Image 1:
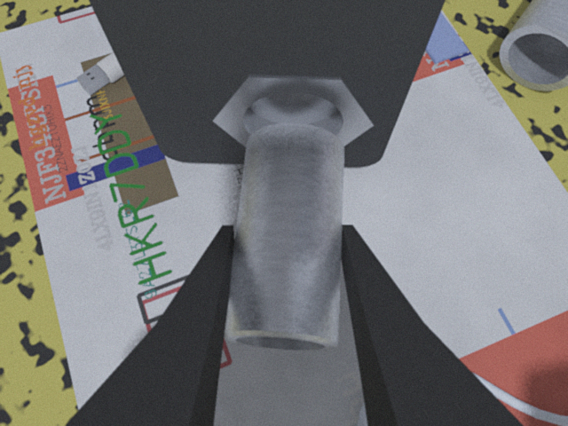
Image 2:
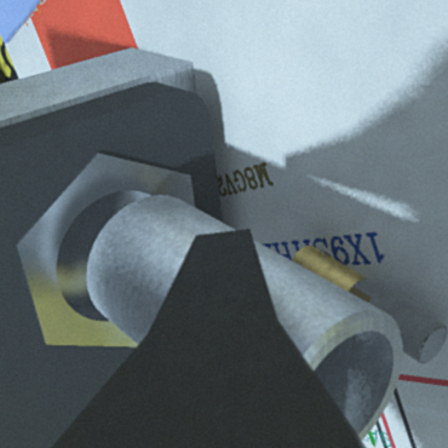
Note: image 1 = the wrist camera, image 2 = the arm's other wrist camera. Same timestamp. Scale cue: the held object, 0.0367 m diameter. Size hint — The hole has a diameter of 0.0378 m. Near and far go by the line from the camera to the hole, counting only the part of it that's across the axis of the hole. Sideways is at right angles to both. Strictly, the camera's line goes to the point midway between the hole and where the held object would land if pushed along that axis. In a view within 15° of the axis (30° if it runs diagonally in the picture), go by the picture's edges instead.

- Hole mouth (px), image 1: (293, 123)
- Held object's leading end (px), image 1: (295, 150)
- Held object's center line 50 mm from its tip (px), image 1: (285, 279)
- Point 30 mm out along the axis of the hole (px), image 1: (291, 195)
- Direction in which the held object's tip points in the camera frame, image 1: [0.08, -0.92, 0.38]
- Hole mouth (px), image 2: (120, 257)
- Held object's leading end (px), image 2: (148, 261)
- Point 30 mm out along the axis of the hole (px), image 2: (183, 298)
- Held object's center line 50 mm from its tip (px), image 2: (274, 347)
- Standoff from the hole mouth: 9.7 mm
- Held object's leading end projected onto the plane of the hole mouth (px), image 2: (129, 249)
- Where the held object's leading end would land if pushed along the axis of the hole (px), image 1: (295, 127)
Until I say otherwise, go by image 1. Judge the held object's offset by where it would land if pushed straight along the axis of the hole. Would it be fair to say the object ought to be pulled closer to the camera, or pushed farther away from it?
pulled
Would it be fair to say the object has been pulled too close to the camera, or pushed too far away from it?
pushed
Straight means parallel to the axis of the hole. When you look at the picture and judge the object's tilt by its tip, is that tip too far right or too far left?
The tip is too far right.
